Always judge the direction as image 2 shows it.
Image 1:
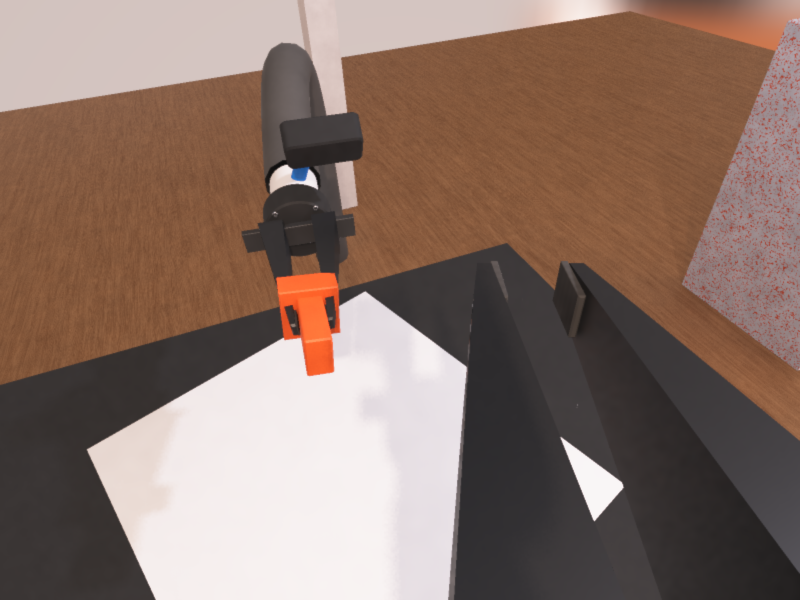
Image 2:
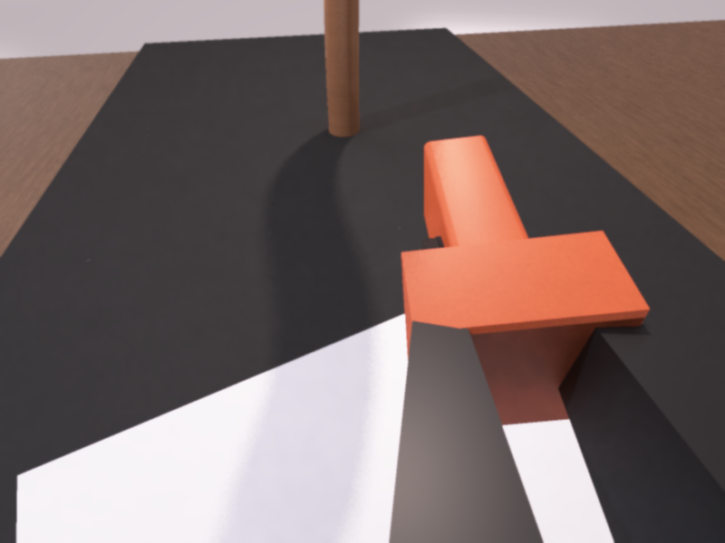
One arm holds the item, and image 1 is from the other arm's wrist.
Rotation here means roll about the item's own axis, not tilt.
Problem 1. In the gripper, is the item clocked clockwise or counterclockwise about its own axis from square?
counterclockwise
